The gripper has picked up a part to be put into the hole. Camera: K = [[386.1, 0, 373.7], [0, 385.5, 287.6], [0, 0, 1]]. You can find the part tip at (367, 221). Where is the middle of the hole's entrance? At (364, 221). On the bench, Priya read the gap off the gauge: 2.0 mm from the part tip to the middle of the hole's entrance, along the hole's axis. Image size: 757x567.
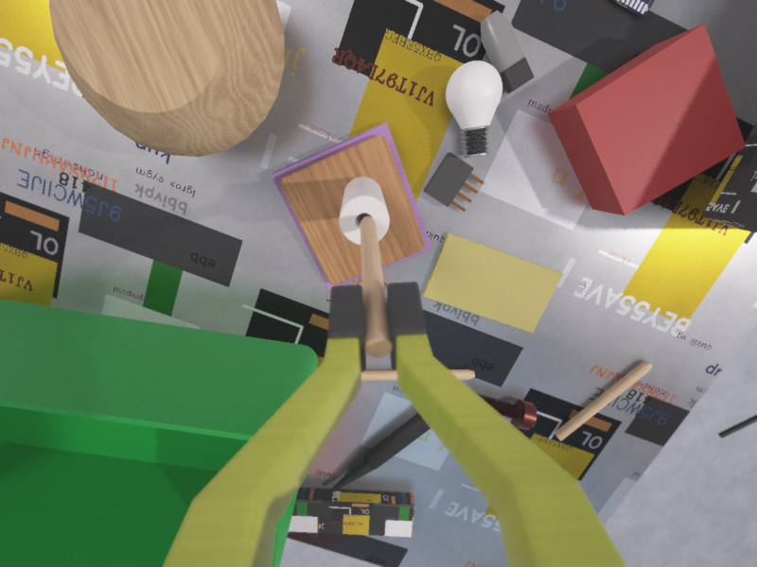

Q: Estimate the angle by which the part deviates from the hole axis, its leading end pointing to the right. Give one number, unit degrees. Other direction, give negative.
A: -1
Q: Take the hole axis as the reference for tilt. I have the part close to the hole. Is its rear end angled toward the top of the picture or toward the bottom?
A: Bottom
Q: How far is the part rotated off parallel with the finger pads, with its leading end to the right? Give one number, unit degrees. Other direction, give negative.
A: -1
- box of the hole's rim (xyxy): [356, 213, 372, 229]
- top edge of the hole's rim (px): (364, 213)
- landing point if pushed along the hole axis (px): (367, 219)
